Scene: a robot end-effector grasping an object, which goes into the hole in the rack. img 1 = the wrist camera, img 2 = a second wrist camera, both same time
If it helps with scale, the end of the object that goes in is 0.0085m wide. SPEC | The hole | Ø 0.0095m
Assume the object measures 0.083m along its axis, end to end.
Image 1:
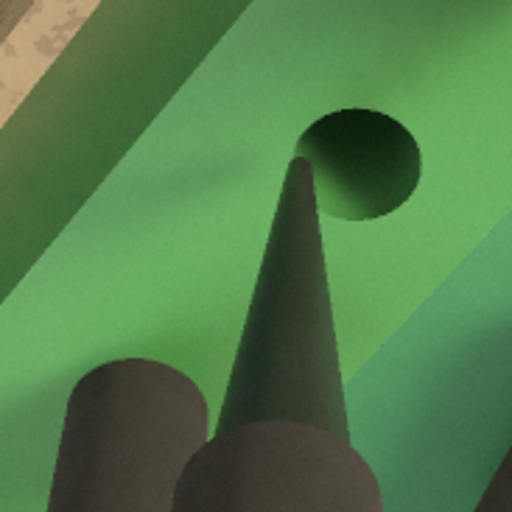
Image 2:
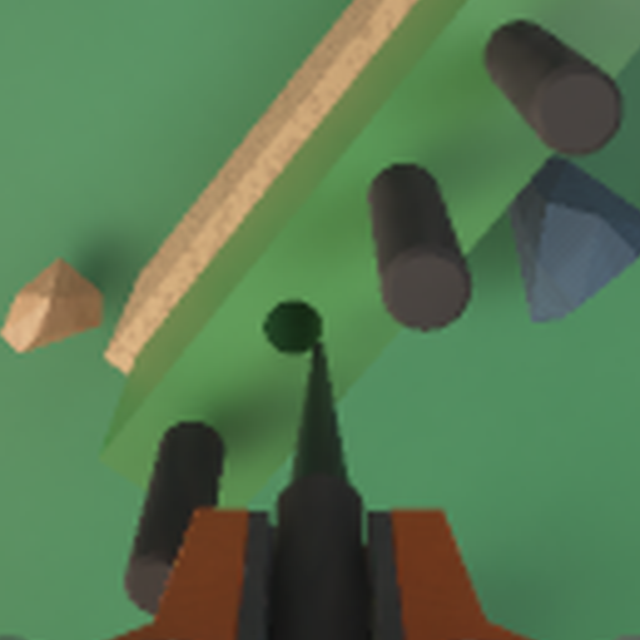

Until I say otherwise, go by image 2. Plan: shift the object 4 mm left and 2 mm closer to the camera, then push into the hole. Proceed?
No. Swing the object's tail end 5° closer to the camera, pivoting on its tip. Then make that move, and slide it straight in.
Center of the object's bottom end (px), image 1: (299, 167)
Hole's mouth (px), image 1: (356, 165)
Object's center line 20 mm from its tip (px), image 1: (291, 302)
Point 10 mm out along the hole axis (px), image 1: (356, 238)
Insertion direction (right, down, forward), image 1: [0.00, -0.51, 0.86]
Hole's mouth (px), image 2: (293, 327)
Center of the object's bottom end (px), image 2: (318, 345)
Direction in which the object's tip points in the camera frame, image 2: [0.00, -0.37, 0.93]
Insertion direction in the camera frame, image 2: [0.00, -0.29, 0.96]
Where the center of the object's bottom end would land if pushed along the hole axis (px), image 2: (318, 337)
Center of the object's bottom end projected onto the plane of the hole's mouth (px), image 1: (300, 145)
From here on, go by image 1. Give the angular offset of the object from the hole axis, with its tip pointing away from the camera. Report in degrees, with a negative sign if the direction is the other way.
5
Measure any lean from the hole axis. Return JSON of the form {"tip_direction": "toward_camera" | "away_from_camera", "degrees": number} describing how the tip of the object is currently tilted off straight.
{"tip_direction": "away_from_camera", "degrees": 5}
